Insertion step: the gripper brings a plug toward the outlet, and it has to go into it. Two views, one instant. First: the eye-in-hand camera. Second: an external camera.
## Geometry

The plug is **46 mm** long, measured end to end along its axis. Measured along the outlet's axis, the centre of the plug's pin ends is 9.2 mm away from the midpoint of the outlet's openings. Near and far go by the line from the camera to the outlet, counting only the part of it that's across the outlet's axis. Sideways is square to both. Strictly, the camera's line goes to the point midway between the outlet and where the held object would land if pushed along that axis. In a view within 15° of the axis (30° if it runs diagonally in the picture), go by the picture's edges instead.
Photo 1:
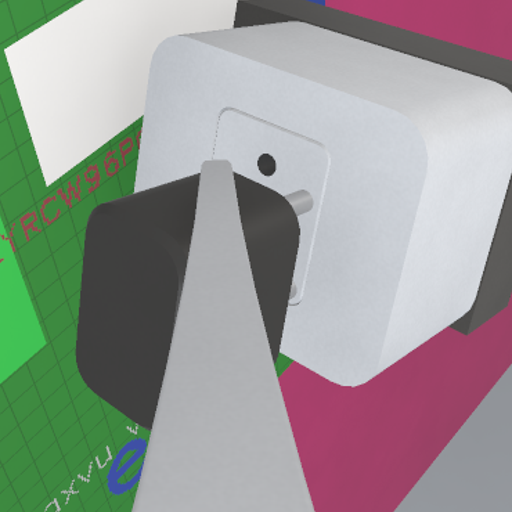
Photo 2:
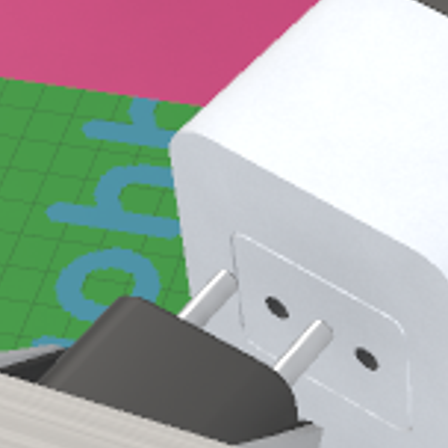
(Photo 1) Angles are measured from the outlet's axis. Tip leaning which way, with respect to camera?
Toward the camera.
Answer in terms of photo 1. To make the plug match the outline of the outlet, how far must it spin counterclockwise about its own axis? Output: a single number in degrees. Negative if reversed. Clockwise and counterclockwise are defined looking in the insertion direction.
0
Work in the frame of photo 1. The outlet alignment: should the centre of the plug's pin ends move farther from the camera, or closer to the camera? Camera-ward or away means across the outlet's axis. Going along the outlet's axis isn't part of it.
Farther
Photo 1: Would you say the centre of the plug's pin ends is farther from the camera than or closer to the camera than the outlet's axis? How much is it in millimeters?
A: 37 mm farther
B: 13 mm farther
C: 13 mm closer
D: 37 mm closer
C
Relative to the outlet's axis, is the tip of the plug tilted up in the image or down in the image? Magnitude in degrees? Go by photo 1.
Up, 1 degree
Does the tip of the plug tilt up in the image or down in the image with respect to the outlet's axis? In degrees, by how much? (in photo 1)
Up, 1 degree
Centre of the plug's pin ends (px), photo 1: (297, 244)
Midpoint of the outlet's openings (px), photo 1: (259, 206)
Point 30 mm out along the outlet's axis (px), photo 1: (162, 241)
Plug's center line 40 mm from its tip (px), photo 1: (150, 309)
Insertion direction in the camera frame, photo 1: [0.64, -0.19, 0.74]
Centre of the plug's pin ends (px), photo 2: (276, 302)
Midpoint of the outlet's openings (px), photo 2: (321, 333)
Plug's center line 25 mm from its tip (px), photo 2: (180, 409)
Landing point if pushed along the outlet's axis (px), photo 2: (312, 266)
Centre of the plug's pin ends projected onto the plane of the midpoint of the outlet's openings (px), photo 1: (323, 233)
